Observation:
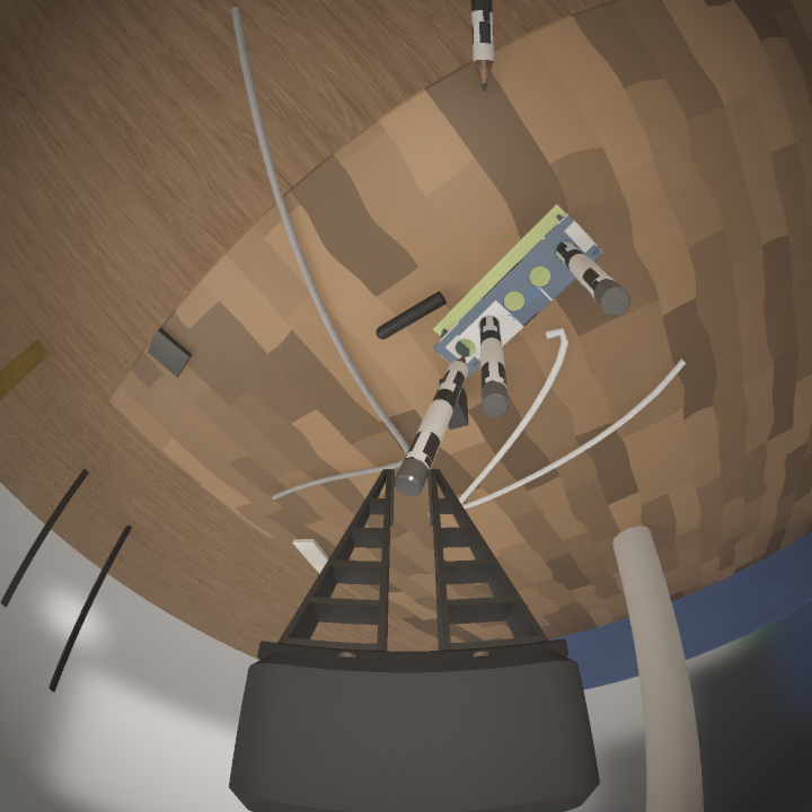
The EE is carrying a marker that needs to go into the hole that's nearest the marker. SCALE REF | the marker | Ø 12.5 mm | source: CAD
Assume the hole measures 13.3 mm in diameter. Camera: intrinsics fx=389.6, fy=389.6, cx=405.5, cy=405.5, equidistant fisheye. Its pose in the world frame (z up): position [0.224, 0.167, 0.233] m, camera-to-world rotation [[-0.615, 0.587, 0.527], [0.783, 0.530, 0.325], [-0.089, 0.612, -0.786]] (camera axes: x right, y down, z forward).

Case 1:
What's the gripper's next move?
Swing the marker's back end 9° right, pivoting on its leading end. Move the marker 0.6 mm right and 5.1 mm towards the camera. Then guide it straight in.
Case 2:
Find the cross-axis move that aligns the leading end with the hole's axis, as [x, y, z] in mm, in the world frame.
[-4.3, -2.8, -0.2]
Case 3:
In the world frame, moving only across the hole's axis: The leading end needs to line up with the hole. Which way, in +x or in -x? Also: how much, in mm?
4.3 mm -x
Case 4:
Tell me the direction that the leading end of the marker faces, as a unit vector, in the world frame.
[-0.09, 0.21, -0.97]
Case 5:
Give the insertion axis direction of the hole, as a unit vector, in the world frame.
[0.00, 0.09, -1.00]
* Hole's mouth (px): (465, 348)
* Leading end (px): (464, 356)
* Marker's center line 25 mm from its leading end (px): (456, 373)
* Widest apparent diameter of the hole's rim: 20 px
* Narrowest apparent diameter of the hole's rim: 18 px
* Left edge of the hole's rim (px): (455, 347)
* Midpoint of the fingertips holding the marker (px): (411, 472)
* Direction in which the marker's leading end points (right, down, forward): [0.31, -0.53, 0.79]
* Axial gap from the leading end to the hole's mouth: 1.3 mm
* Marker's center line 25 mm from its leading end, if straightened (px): (463, 374)
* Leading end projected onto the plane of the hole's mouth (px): (464, 355)
